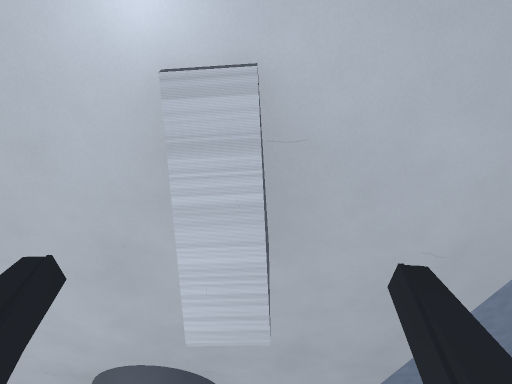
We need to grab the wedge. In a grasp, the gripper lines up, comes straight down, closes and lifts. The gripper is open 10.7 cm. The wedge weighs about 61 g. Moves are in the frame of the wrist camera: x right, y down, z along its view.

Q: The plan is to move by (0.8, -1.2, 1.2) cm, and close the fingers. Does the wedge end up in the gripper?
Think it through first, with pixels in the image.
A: Open fingertips: (105, 225) and (399, 232)
Their height above the table: 2.1 cm
Way in: clear.
The fingers overlap it by 1.2 cm from their tips.
Width at the pads: 3.0 cm
Once gripped, the pads press on it head-on.
Weight: about 61 g
Center of mass: (226, 226), 0.4 cm horizontally from the middle of where it's gripped
The pads can hold that.
Answer: Yes.
